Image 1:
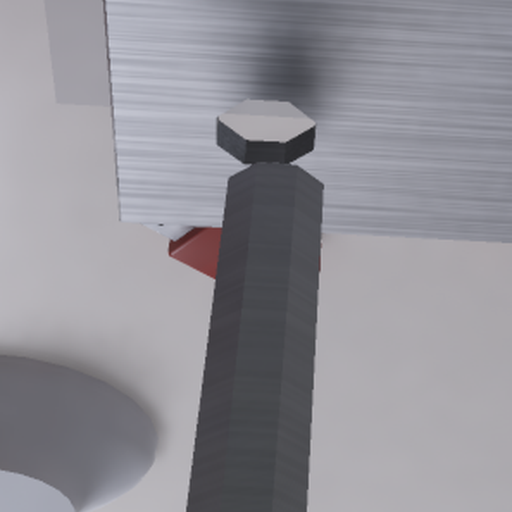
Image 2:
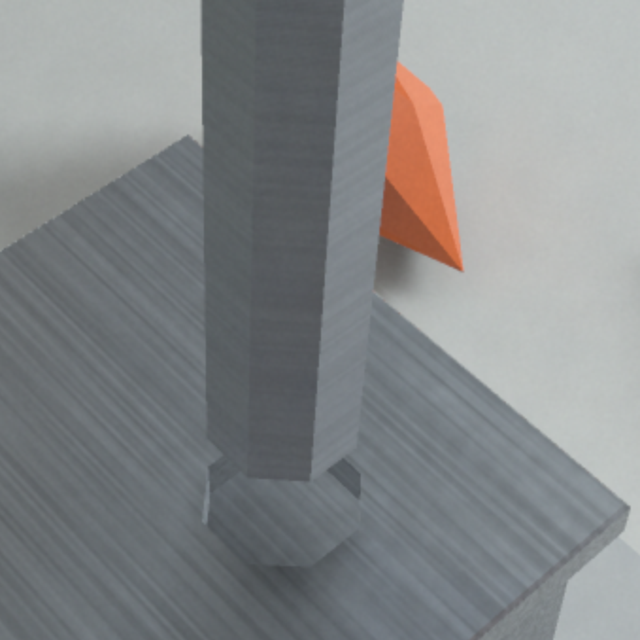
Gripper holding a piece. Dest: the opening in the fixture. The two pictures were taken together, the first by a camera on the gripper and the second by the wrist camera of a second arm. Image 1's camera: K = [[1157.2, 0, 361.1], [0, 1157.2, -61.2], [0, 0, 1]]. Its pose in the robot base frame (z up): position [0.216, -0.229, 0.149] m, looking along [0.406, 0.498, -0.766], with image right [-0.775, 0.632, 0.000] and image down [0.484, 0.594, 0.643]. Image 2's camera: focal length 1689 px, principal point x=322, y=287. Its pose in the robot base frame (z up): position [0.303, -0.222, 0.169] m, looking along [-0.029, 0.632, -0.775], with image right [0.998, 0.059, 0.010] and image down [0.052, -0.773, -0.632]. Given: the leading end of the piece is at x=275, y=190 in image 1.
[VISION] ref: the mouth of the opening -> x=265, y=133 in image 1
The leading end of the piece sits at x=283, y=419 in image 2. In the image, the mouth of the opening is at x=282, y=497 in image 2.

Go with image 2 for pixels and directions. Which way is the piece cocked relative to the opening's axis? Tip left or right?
left
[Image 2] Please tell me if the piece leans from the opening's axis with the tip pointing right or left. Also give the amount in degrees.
left, 2°
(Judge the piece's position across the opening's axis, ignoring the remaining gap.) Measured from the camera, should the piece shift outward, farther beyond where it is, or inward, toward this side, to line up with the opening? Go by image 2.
Inward
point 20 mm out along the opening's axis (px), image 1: x=254, y=270
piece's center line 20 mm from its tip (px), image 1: x=262, y=341
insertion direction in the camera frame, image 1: [0.00, -0.64, 0.77]
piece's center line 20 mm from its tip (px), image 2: x=291, y=251
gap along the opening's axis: 7.4 mm
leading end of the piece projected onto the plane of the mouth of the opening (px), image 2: x=284, y=471
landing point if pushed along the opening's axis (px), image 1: x=278, y=143
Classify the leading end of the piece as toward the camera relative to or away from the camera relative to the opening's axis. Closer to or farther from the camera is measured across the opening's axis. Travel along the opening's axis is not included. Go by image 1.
away
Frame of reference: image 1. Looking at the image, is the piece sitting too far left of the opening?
No
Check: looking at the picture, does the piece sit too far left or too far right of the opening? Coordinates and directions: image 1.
Too far right
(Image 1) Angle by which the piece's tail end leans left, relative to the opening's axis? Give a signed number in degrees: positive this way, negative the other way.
1
